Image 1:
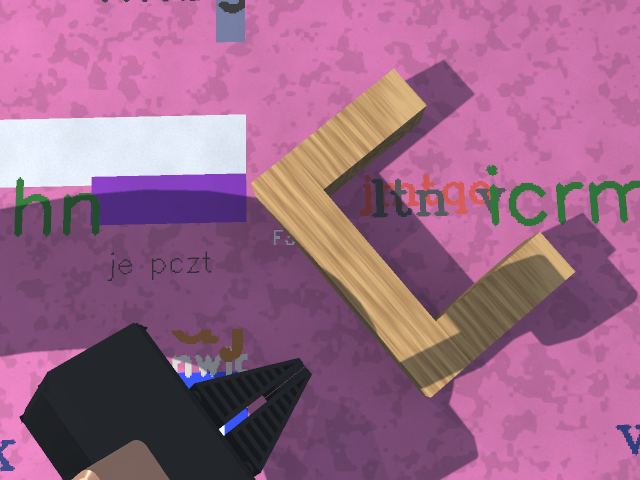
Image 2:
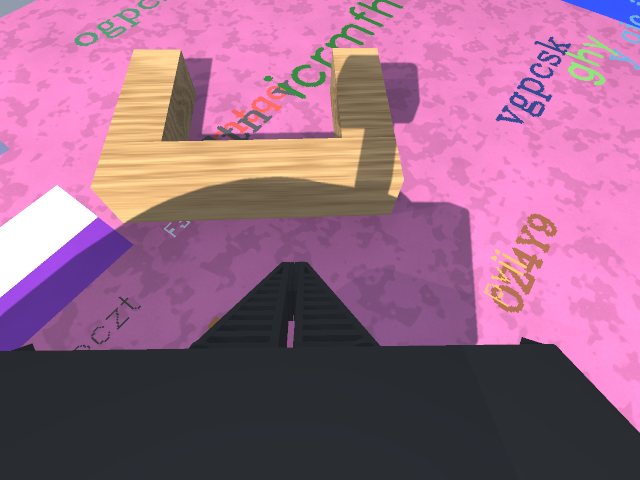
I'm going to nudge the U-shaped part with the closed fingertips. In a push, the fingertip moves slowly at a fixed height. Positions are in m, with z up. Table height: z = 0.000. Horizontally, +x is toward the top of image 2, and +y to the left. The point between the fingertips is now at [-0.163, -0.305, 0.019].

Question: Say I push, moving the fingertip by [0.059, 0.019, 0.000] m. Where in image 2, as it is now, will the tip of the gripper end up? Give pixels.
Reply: [258, 156]

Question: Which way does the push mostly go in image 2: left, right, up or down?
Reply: up

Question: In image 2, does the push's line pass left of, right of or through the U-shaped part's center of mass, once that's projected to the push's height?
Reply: Through it

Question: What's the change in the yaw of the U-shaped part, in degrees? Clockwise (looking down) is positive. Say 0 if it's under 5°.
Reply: 0
